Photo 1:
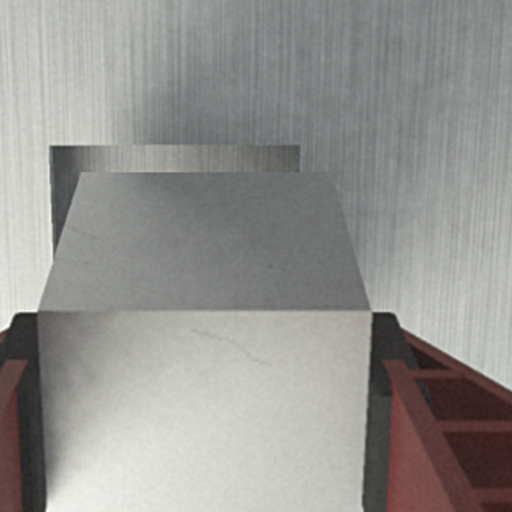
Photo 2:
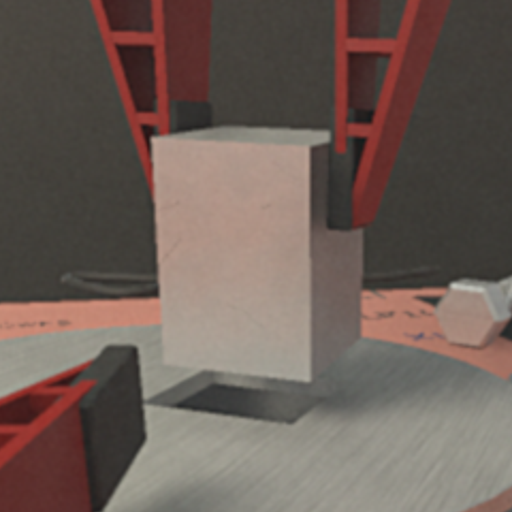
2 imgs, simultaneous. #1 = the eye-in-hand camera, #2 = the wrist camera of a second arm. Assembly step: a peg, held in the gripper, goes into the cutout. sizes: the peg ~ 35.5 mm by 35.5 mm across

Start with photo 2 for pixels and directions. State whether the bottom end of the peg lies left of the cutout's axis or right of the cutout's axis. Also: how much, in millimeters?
right, 4 mm

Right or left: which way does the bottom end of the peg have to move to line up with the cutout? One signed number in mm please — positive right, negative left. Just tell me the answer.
-4

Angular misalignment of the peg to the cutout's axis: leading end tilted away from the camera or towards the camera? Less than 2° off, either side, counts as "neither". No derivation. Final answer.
away

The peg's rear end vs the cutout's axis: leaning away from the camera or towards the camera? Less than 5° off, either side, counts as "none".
none

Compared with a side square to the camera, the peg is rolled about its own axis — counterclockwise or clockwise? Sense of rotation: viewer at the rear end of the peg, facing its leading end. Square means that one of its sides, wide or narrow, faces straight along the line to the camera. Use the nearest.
clockwise

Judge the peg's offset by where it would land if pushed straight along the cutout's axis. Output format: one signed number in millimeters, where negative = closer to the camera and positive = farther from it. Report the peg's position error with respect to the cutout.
-2
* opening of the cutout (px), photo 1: (175, 265)
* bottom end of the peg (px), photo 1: (206, 288)
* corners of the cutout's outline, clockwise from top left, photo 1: (48, 145), (300, 145), (294, 378), (57, 378)
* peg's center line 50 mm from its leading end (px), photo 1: (204, 455)
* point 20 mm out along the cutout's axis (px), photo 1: (172, 307)
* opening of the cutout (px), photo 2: (248, 392)
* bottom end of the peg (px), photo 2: (267, 350)
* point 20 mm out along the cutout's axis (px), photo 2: (249, 311)
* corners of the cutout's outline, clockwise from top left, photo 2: (138, 403), (213, 365), (347, 381), (292, 424)
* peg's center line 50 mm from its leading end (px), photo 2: (263, 137)
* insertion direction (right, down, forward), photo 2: [-0.05, 0.97, 0.23]
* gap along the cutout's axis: 11 mm
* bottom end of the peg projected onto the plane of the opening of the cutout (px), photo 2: (267, 394)
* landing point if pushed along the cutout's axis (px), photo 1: (206, 266)
